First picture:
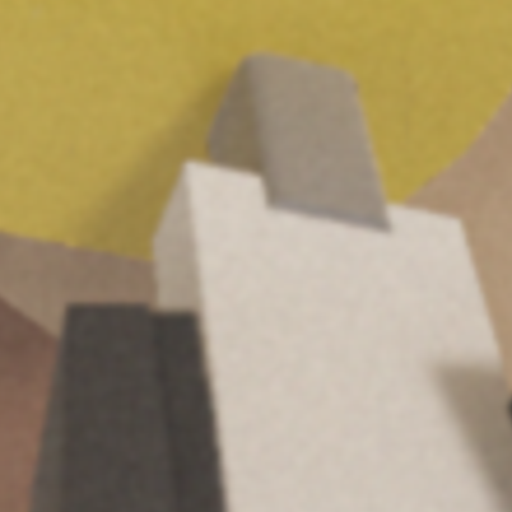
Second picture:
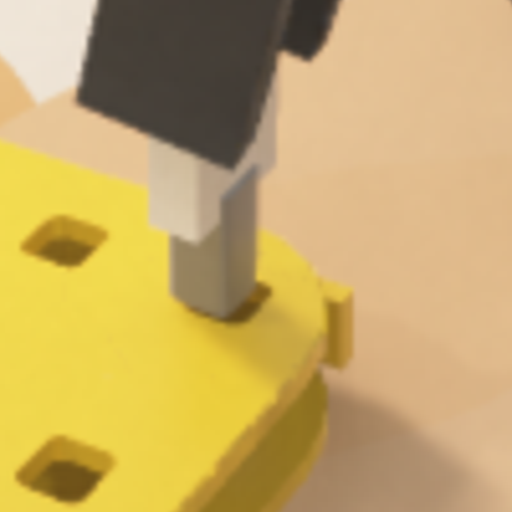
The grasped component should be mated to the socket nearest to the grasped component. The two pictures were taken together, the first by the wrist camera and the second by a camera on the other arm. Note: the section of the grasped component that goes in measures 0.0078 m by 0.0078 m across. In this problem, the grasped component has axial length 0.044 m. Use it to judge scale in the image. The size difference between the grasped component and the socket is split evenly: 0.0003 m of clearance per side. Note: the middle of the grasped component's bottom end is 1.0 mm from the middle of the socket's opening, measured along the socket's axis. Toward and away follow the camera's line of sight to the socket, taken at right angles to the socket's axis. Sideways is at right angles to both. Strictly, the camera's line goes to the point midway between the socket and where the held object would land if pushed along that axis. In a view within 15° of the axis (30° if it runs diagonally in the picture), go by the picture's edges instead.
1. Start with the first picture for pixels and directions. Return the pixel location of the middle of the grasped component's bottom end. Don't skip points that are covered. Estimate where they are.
[279, 109]
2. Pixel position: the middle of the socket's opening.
[281, 120]
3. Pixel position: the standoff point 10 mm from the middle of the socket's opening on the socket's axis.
[301, 206]
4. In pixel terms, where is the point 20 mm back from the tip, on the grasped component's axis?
[318, 306]
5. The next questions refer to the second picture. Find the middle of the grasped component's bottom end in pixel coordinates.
[213, 290]
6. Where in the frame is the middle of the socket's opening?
[227, 297]
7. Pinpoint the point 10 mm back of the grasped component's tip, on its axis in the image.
[214, 217]
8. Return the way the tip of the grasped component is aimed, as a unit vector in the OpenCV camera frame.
[-0.02, 0.86, 0.51]
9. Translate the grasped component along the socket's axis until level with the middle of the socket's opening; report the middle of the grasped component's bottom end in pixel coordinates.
[213, 297]
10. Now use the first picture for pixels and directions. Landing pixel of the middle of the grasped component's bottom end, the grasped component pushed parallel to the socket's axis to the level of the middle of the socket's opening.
[277, 101]
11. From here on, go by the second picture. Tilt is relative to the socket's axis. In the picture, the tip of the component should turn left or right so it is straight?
right
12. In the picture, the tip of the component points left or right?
left
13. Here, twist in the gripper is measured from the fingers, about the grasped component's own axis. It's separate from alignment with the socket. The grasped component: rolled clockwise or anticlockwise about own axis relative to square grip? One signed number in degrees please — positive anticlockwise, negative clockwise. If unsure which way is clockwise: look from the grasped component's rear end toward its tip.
-10.9
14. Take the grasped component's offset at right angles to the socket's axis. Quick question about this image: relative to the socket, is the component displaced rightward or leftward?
It's displaced leftward.
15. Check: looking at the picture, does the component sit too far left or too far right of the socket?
Too far left
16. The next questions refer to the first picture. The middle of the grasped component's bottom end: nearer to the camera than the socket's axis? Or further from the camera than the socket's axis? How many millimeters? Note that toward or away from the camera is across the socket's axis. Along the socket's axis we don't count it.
Nearer, 1.5 mm
